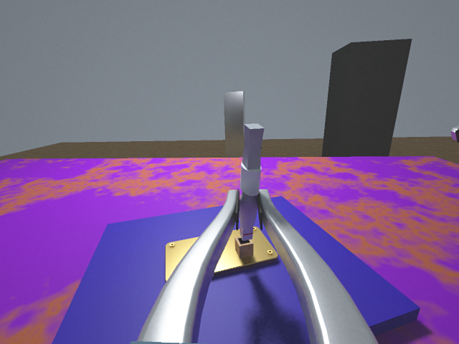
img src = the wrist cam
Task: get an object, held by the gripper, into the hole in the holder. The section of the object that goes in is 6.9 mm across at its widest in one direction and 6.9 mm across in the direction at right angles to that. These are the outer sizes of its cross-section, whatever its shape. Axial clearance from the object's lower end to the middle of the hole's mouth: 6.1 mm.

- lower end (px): (245, 236)
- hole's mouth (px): (243, 240)
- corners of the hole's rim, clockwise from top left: (237, 238), (246, 236), (250, 242), (240, 244)
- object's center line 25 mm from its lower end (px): (248, 206)
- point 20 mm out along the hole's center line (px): (243, 215)
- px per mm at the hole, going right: 1.4
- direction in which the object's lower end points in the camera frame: [-0.02, 0.90, 0.44]
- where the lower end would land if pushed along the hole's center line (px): (246, 244)
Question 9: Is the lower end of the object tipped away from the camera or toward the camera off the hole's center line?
away
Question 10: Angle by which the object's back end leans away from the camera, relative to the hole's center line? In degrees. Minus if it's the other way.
-8
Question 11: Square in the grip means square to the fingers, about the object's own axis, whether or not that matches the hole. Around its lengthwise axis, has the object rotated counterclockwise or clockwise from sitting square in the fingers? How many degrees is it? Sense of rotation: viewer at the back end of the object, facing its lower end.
Can't tell exactly from this view: probably between 1 degree counterclockwise and 40 degrees counterclockwise. I'd look again from closer, or from another side.
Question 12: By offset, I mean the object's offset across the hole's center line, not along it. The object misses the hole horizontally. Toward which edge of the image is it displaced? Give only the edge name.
right
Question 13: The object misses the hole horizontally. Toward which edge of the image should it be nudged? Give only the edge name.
left
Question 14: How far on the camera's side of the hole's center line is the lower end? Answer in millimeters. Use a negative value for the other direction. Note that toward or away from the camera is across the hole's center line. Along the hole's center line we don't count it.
+4.1
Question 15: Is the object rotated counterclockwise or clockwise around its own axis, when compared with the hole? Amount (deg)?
Can't tell exactly from this view: probably between 35 degrees clockwise and 3 degrees counterclockwise. I'd look again from closer, or from another side.
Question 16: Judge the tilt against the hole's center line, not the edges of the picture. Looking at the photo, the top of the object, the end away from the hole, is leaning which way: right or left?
right
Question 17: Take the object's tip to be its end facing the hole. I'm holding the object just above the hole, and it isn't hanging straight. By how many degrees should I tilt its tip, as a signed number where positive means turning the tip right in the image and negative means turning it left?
4°
